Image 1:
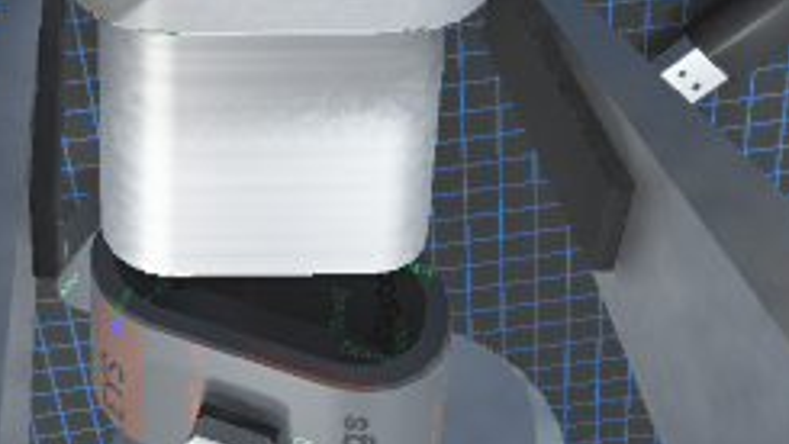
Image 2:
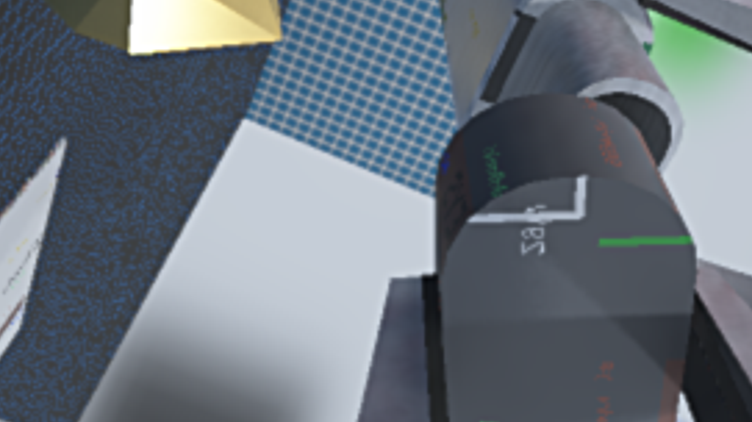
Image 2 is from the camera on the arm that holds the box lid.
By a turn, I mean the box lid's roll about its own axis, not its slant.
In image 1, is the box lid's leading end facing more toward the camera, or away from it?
Toward

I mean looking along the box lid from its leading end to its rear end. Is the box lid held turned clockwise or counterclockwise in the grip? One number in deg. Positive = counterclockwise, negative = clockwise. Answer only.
0

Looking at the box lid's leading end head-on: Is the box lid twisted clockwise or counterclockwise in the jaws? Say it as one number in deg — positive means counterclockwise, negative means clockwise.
0
